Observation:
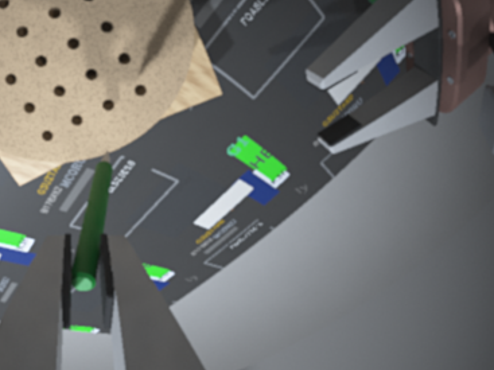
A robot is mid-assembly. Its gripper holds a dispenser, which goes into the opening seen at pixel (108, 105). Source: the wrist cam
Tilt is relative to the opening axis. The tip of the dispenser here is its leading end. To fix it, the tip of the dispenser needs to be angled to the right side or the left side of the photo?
It needs to be angled to the left side.
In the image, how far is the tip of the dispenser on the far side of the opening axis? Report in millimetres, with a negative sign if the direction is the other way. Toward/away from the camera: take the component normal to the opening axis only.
15.2
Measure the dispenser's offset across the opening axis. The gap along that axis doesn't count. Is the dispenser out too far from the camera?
Yes
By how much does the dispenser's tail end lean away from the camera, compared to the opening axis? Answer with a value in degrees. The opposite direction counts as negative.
3
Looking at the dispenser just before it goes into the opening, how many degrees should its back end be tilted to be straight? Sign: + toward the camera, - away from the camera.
+3°
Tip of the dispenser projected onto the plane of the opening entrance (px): [106, 128]
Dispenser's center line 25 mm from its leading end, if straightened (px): [108, 171]
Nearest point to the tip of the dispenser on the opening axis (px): [110, 123]
